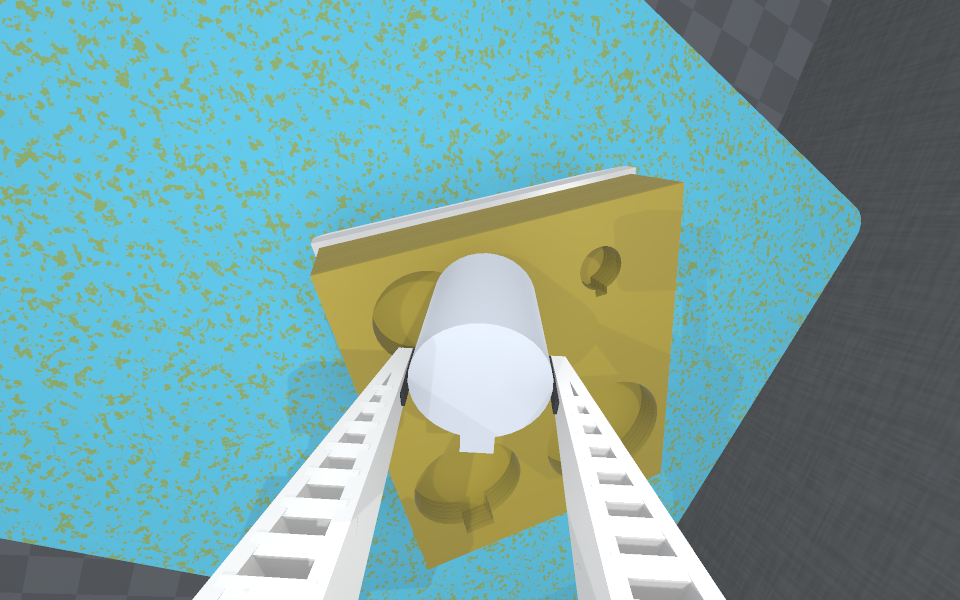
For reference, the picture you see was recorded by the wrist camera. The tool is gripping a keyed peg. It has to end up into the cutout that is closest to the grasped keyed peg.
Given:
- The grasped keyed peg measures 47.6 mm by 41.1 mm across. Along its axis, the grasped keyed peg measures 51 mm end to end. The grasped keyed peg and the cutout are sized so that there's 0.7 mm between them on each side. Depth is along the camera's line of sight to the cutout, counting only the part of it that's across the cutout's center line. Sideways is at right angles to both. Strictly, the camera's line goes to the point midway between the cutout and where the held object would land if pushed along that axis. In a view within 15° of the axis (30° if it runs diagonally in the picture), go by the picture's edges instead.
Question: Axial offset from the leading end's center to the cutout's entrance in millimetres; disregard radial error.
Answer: 7.8 mm
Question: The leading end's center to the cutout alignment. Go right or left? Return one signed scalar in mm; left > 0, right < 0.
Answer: 24.7
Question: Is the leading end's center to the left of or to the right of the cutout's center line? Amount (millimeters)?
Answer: 24.7 mm right
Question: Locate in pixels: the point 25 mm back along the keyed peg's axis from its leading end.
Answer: (482, 334)
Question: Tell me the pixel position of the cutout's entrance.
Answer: (425, 319)
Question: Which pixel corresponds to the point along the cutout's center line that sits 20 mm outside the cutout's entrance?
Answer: (433, 342)
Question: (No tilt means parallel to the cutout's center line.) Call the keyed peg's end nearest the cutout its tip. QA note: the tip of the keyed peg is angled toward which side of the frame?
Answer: Right
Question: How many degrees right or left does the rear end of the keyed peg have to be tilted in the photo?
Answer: 18° right.
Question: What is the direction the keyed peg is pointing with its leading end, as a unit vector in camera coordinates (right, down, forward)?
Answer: [0.03, -0.46, 0.89]
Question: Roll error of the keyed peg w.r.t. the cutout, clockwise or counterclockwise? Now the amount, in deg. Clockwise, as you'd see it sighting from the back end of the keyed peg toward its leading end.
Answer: 12° clockwise
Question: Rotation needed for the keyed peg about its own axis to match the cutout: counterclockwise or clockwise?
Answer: Counterclockwise
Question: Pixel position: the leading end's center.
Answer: (484, 301)
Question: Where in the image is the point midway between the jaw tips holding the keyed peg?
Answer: (481, 357)
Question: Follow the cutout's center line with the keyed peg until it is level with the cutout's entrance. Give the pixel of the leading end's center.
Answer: (478, 293)
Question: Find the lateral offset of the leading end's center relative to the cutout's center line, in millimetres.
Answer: 24.8
